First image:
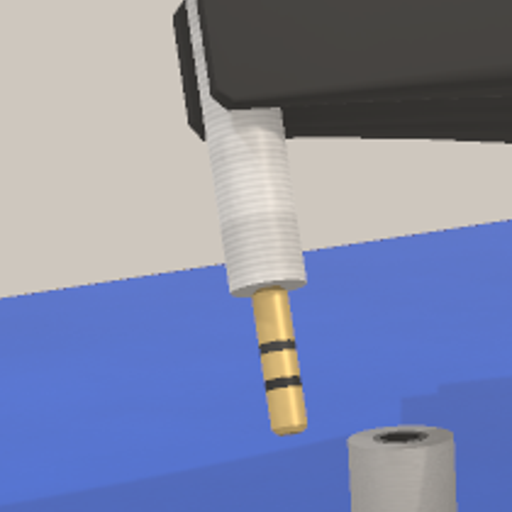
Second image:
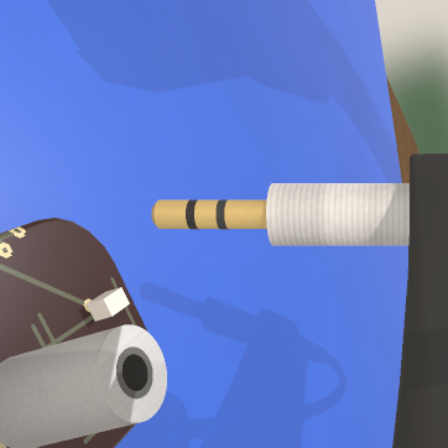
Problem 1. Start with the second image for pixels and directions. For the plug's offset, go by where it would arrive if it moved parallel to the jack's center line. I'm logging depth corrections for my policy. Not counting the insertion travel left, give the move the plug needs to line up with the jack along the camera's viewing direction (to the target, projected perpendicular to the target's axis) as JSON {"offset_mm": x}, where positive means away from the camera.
{"offset_mm": -6.1}
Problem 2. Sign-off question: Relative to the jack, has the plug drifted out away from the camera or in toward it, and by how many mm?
Out away from the camera, 6.1 mm
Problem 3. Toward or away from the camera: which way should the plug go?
Toward the camera
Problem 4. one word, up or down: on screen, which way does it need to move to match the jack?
down
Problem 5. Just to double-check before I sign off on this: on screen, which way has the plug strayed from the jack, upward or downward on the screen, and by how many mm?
Upward, 16.8 mm
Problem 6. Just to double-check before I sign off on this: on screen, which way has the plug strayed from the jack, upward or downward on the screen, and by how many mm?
Upward, 16.8 mm
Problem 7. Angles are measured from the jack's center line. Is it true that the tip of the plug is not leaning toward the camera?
No
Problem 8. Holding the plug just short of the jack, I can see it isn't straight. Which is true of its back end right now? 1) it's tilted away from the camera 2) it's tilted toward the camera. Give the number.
1
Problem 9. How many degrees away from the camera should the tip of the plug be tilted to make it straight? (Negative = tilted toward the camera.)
11°
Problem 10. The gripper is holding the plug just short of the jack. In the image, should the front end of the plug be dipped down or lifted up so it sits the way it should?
down
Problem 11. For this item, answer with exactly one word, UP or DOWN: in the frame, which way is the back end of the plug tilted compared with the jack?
DOWN
